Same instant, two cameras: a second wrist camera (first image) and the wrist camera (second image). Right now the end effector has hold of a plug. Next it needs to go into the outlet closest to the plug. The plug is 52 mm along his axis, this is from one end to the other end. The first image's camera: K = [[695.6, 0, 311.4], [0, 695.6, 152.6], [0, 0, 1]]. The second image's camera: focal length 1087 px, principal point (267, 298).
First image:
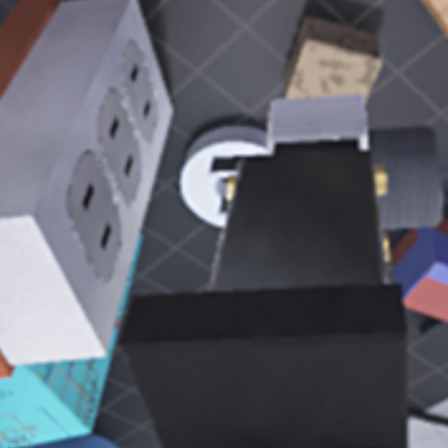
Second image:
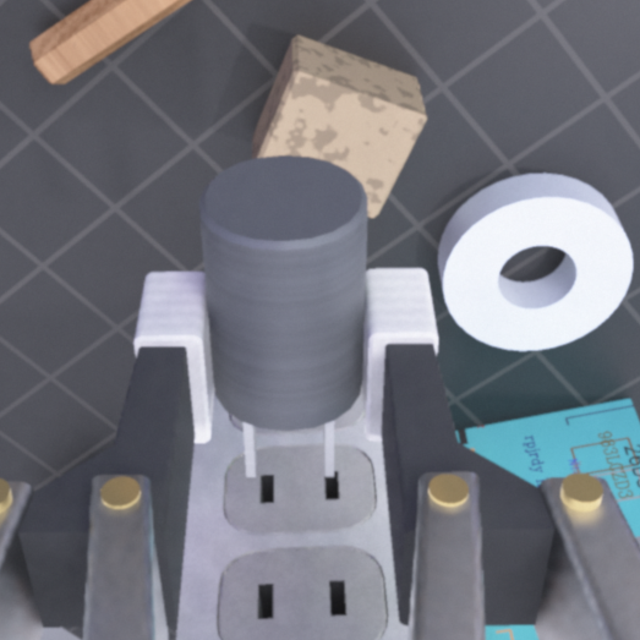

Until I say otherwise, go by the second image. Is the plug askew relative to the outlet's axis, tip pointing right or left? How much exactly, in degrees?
3° left
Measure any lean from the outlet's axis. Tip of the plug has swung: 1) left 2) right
1
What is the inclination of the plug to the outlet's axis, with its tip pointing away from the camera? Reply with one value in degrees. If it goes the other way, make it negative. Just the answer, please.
1
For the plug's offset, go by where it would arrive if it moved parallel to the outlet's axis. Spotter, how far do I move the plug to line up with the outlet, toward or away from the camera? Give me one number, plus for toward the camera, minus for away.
+6 mm
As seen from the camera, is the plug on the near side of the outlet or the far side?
far
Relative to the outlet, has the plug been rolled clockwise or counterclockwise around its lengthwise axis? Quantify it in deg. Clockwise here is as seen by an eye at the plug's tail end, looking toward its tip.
1° clockwise
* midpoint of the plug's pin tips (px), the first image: (214, 188)
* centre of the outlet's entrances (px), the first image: (97, 216)
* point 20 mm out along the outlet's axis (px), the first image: (180, 207)
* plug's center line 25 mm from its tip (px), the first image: (320, 182)
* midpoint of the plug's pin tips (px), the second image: (290, 464)
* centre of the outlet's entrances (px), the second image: (301, 599)
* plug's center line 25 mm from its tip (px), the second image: (287, 348)
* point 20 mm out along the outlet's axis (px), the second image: (293, 521)
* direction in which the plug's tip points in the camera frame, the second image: [0.03, 0.79, 0.61]
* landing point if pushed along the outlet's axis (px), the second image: (301, 573)
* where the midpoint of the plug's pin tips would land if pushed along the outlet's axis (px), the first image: (102, 200)
